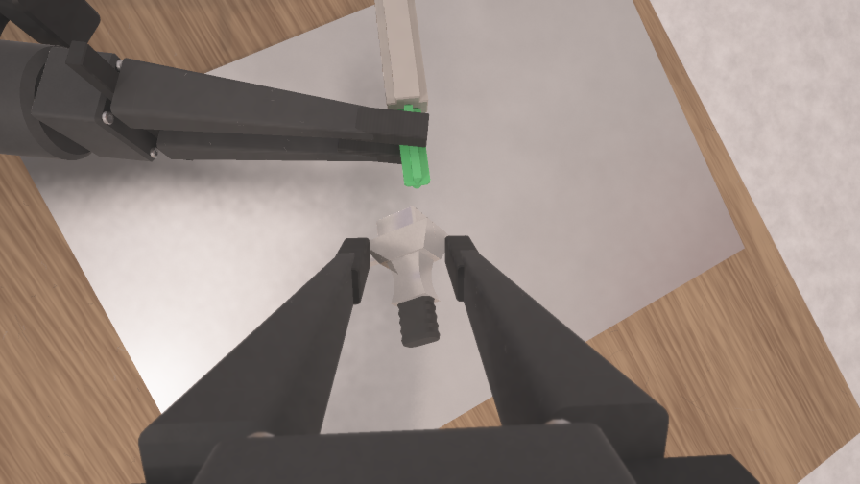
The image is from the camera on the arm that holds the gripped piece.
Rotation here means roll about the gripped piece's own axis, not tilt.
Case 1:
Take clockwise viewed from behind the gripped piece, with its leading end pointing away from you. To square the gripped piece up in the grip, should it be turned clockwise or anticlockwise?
Clockwise
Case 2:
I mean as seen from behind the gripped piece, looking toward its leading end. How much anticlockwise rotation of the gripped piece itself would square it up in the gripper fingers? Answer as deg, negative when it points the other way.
-30
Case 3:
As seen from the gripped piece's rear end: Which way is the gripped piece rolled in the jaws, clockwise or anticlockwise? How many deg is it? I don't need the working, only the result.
Anticlockwise, 30°
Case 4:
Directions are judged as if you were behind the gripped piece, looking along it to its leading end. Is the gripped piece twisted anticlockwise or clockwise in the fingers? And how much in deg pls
Anticlockwise, 30°
